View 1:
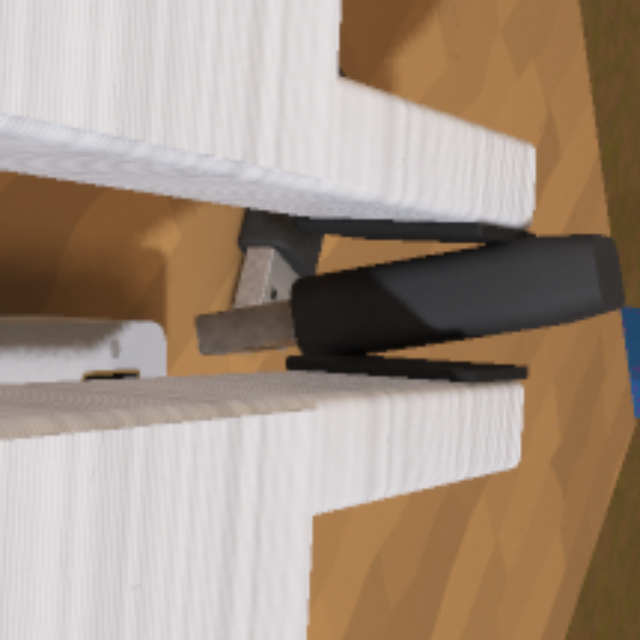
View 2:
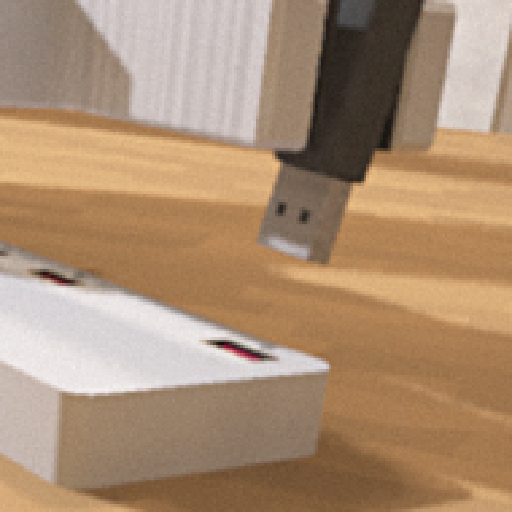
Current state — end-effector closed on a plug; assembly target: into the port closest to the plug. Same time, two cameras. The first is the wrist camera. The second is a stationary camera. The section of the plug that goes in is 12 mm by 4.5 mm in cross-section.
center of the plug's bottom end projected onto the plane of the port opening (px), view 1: (112, 328)

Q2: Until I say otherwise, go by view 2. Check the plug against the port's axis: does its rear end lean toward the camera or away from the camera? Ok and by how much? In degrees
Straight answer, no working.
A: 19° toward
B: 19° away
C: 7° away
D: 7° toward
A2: C

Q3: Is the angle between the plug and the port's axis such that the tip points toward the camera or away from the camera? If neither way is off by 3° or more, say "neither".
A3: toward

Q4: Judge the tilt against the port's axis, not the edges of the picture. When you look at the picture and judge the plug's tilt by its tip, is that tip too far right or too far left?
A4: The tip is too far left.

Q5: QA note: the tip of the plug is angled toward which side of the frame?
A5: Left

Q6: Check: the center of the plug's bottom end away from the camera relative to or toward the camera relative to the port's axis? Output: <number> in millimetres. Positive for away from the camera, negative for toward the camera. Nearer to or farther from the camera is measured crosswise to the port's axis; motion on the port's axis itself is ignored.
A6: 5.4

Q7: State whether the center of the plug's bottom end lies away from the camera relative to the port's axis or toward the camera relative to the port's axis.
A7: away
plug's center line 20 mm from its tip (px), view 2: (335, 115)
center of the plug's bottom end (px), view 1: (219, 335)

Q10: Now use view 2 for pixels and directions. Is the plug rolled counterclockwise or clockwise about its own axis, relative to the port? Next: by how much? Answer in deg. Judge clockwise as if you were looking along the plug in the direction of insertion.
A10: 1° clockwise
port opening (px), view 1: (110, 395)
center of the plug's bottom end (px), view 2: (290, 254)
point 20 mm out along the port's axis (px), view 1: (265, 407)
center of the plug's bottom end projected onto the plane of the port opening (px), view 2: (277, 346)
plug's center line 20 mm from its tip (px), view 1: (382, 308)

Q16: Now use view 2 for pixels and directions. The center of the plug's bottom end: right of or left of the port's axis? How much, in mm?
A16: 5.6 mm right

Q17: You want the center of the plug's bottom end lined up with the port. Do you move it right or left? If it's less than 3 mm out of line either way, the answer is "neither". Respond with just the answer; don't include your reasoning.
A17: left
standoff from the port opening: 13.9 mm
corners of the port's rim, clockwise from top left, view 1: (83, 375), (138, 372), (136, 413), (81, 419)
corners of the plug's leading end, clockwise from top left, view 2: (254, 242), (275, 248), (328, 266), (306, 260)
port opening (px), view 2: (239, 349)

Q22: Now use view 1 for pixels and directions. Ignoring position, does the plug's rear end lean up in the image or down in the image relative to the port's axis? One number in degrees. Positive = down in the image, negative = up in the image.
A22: -12
